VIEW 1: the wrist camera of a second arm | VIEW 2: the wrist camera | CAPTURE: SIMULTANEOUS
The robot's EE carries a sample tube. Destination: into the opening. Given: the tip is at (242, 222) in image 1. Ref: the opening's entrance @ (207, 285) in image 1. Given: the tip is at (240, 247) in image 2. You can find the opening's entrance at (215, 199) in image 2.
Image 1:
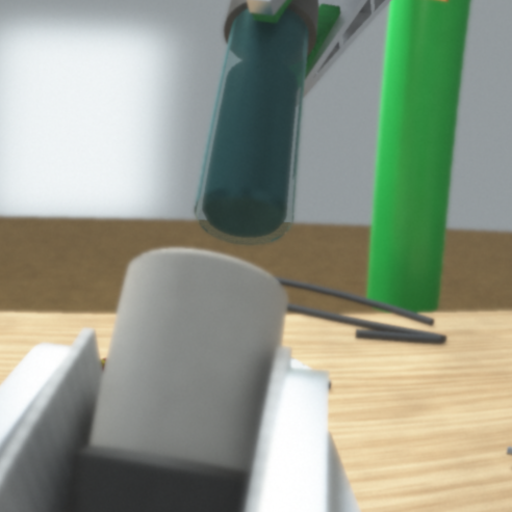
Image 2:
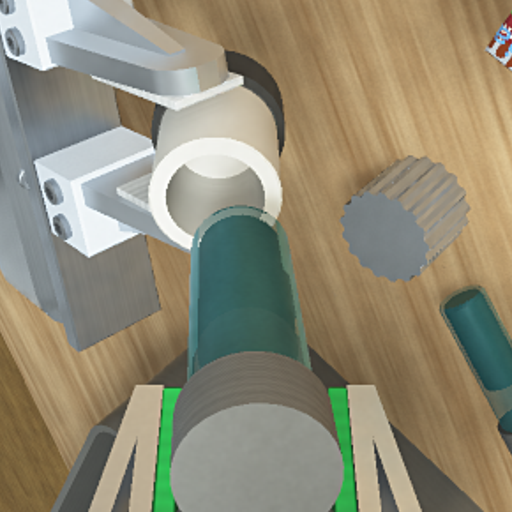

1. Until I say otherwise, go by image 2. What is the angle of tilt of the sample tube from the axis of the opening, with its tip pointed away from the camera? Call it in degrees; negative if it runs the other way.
5

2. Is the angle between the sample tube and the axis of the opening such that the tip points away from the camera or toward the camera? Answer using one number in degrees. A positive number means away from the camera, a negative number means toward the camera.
5

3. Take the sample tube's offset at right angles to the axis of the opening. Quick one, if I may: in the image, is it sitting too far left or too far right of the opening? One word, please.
right

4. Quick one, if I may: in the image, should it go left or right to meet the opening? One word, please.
left

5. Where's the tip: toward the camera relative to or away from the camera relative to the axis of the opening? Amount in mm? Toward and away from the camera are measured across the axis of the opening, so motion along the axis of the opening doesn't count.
away, 1.6 mm

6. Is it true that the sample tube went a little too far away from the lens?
Yes

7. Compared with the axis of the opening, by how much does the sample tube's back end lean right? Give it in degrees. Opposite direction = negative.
2

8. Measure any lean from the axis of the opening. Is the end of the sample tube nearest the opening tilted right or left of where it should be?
left
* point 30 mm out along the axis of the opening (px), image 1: (249, 102)
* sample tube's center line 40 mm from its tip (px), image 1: (269, 34)
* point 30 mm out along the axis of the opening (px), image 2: (210, 314)
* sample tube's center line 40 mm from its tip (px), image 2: (253, 420)
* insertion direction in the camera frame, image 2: [-0.01, -0.45, 0.90]
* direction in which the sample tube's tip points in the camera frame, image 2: [-0.05, -0.37, 0.93]
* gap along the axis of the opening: 11.3 mm
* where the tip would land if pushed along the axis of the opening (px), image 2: (239, 208)
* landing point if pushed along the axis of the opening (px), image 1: (228, 298)

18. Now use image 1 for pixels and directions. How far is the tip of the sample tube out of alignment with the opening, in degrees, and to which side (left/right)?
4 degrees, right

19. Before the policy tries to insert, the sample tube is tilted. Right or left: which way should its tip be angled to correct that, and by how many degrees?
Left, 4 degrees

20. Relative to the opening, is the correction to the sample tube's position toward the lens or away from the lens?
Toward the lens
